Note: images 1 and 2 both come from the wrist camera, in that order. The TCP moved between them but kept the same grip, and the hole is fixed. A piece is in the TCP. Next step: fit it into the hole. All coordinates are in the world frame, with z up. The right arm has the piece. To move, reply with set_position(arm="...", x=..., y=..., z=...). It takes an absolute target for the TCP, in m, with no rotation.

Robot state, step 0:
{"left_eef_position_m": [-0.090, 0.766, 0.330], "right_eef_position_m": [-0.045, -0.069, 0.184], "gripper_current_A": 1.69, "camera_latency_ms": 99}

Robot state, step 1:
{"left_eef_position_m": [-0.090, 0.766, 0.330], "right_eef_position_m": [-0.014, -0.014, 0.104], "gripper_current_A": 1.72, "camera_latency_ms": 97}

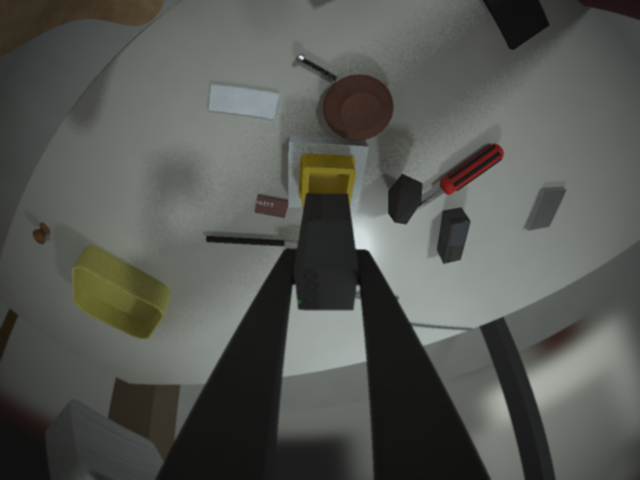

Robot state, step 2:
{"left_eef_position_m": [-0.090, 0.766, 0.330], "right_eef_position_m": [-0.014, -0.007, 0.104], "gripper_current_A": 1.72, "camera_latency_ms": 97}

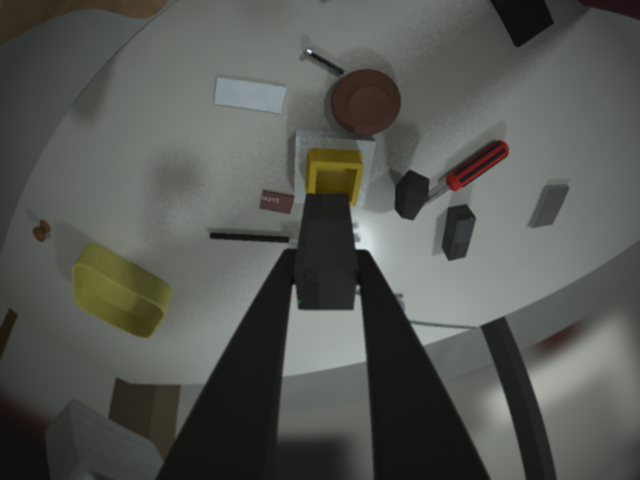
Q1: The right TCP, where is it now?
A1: [-0.014, -0.007, 0.104]
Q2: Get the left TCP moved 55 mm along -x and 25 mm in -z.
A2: set_position(arm="left", x=-0.145, y=0.766, z=0.305)
